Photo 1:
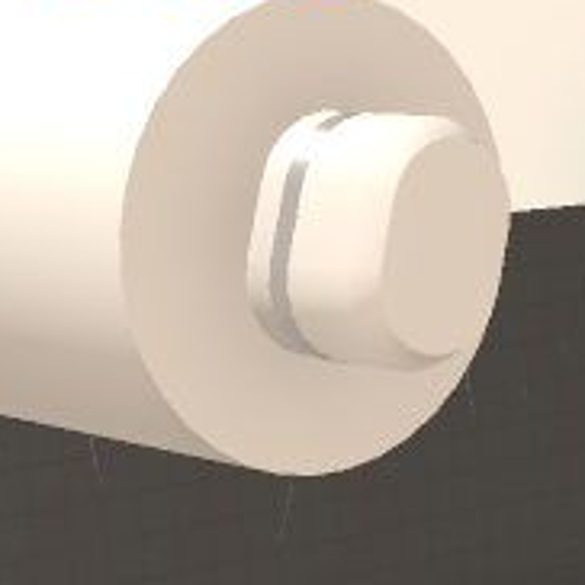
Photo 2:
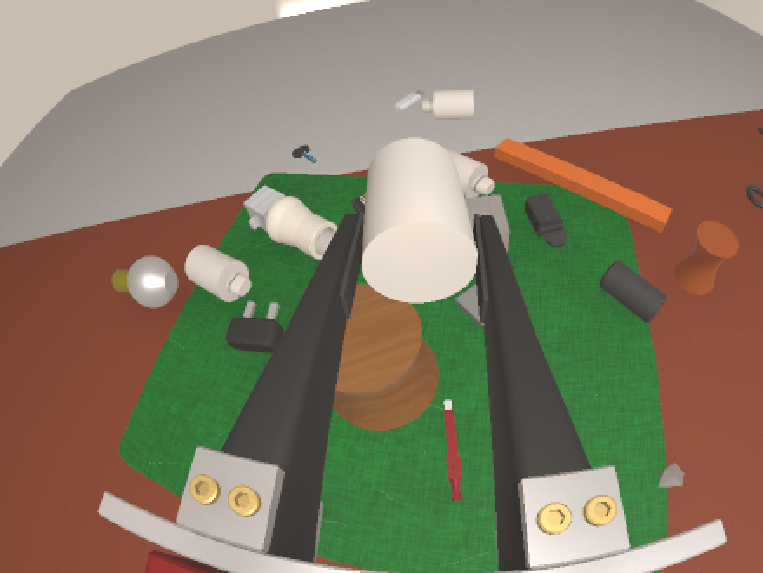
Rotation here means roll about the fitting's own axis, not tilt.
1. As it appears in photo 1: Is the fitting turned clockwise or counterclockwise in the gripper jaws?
Clockwise
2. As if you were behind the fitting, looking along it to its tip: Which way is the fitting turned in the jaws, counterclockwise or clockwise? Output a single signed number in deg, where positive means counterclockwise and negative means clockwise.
20
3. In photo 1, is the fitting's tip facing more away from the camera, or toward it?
Toward
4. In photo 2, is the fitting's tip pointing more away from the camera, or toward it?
Away
